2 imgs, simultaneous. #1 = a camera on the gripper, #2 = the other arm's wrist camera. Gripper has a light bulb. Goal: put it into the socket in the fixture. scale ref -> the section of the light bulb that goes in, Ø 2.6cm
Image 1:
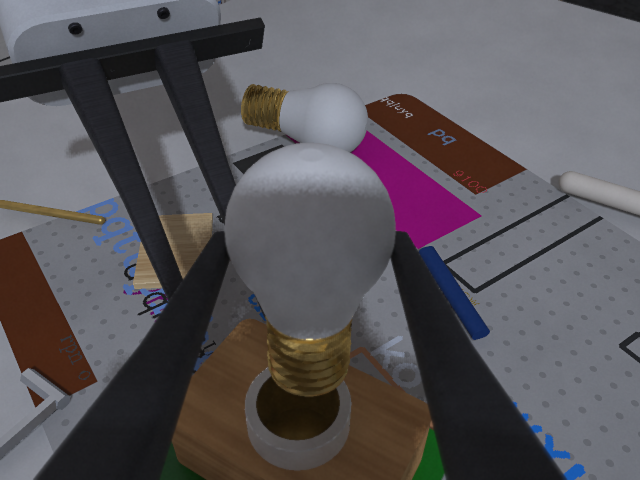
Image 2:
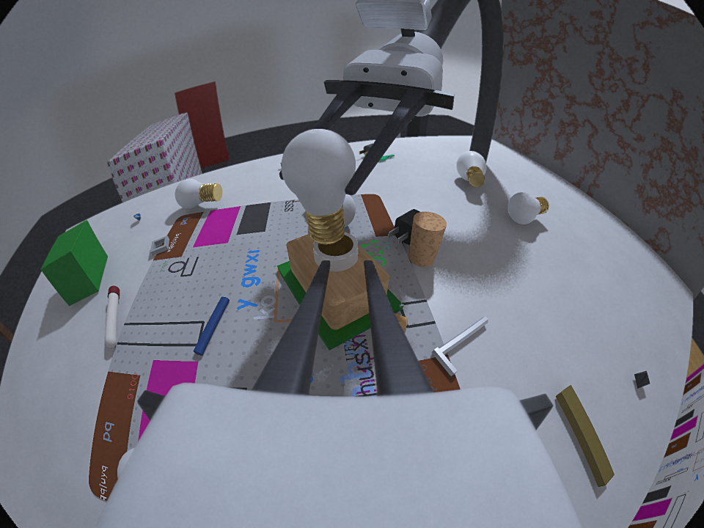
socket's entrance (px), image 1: [298, 401]
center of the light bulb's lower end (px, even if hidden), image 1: [308, 365]
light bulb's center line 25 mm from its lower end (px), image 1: [309, 308]
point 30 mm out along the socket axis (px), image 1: [296, 345]
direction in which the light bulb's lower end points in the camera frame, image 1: [-0.02, 0.79, 0.61]
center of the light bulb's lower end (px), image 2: [327, 233]
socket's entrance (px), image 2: [335, 244]
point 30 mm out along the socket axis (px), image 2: [334, 210]
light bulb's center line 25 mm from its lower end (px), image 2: [323, 204]
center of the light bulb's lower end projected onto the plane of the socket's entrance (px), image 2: [328, 246]
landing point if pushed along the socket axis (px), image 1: [308, 388]
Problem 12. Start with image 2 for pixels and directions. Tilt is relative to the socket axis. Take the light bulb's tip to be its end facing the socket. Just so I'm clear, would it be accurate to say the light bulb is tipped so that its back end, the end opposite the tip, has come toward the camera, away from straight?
Yes
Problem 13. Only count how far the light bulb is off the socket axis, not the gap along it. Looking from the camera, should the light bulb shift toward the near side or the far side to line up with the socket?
Far side
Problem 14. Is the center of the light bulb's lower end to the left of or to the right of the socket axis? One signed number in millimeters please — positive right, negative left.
-5.6
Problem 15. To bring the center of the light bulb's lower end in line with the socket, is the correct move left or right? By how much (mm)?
right, 5.6 mm
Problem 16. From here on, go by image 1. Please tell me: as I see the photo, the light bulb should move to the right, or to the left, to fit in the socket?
To the left
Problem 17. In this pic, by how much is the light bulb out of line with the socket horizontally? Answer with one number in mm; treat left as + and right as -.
-3.6 mm
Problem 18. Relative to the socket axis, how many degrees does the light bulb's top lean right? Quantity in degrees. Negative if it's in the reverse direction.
1
